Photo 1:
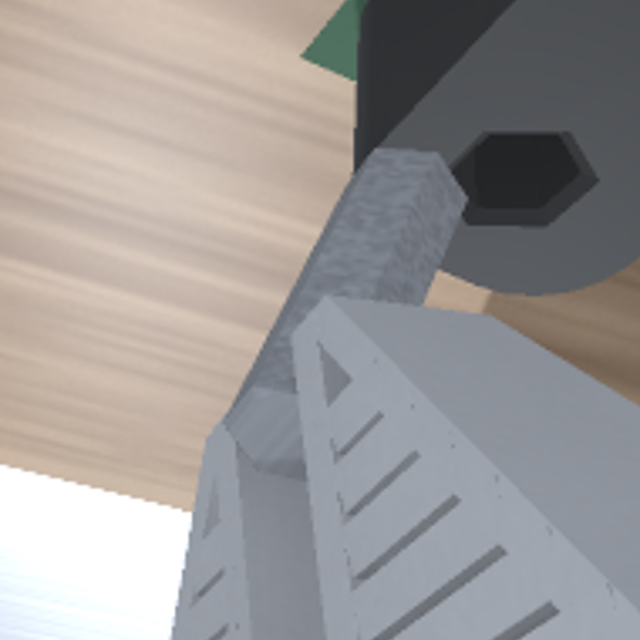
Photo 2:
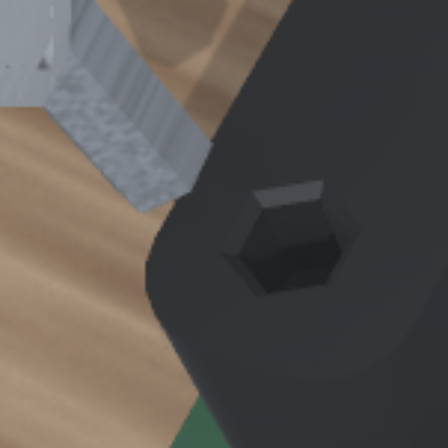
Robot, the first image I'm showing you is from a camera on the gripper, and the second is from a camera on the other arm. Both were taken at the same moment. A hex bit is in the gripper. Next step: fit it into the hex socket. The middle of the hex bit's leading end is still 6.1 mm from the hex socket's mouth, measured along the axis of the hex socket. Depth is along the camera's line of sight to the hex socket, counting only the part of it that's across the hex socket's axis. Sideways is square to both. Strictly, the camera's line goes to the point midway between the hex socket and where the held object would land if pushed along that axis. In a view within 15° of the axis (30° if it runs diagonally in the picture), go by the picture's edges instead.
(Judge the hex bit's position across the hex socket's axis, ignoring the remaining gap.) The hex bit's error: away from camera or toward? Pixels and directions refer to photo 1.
Toward the camera.
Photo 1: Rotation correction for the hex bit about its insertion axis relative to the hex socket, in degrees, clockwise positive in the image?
+5.5
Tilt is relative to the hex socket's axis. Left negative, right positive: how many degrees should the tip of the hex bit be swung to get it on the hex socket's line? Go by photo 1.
-13.6°
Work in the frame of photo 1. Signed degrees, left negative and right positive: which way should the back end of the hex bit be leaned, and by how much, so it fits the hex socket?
+13.6°
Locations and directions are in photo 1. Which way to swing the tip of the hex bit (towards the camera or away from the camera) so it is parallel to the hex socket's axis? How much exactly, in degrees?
9.3 deg towards
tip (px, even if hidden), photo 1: (407, 188)
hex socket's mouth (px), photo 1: (516, 180)
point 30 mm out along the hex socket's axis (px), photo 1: (534, 463)
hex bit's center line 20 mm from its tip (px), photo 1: (334, 340)
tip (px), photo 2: (166, 171)
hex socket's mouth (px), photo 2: (290, 238)
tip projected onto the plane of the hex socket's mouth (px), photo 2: (187, 212)
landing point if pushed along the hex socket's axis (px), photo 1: (407, 139)
